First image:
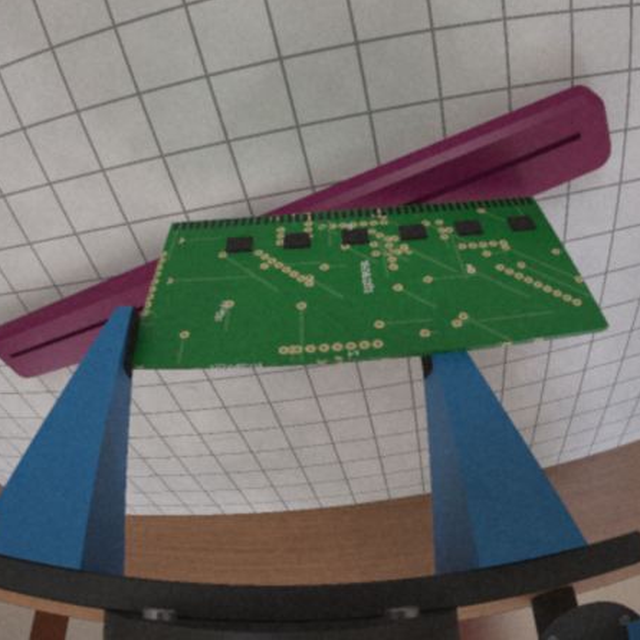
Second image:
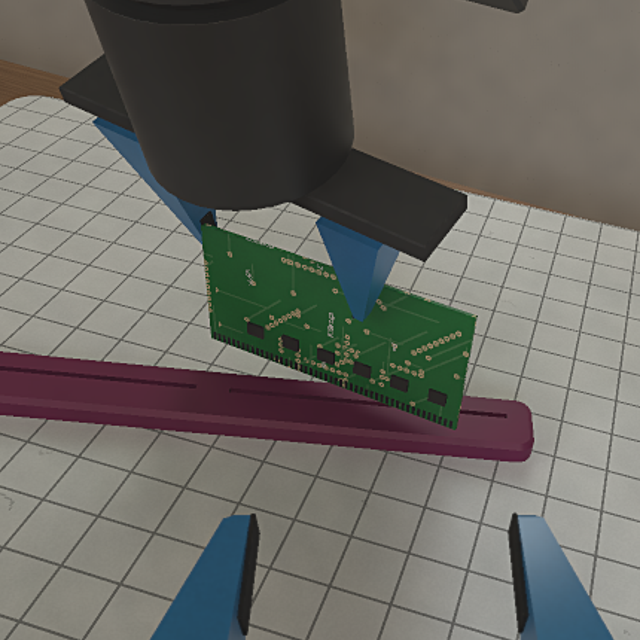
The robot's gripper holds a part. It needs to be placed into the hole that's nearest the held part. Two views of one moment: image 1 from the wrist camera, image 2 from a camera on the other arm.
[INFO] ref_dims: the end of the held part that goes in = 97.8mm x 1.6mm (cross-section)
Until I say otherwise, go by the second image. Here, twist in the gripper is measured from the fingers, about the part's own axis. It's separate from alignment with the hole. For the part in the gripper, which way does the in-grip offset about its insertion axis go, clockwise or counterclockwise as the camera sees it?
counterclockwise
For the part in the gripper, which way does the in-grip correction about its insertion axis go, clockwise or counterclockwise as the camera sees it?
clockwise
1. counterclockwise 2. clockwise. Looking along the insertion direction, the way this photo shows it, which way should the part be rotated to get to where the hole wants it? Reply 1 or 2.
1
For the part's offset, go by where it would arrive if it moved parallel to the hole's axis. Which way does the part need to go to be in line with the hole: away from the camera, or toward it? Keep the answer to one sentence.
It needs to go toward the camera.
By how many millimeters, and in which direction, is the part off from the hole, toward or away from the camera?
7 mm away from the camera
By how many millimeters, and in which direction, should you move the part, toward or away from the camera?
7 mm toward the camera
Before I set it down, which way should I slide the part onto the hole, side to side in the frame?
Right
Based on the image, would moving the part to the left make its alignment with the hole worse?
Yes
